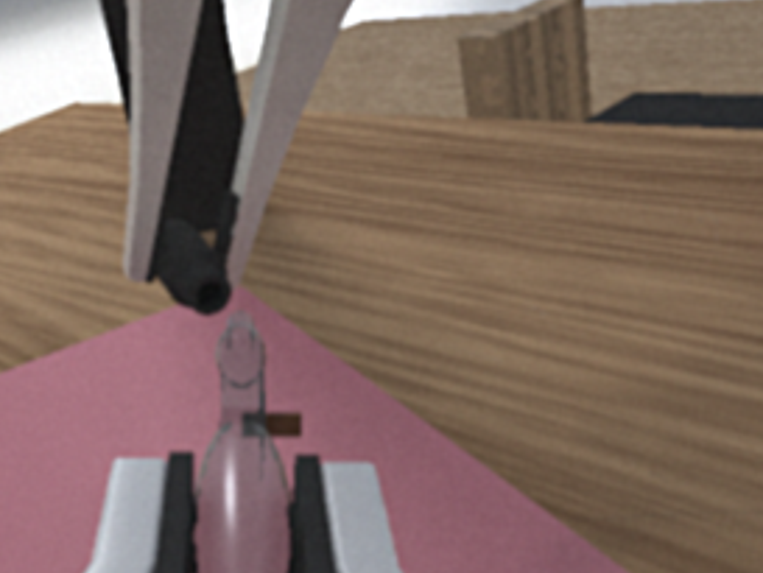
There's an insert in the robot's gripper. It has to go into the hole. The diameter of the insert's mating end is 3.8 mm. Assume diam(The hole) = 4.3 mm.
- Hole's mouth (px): [210, 294]
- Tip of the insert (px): [240, 322]
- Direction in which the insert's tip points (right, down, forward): [0.00, -0.44, 0.90]
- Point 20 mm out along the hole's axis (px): [253, 346]
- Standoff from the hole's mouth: 11 mm
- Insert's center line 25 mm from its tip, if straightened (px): [305, 399]
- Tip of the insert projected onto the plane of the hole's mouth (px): [217, 294]
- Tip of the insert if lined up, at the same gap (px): [233, 322]
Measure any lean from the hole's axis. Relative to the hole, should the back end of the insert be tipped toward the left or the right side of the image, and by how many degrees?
Toward the right side, 19 degrees
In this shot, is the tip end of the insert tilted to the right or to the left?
It's tilted to the right.
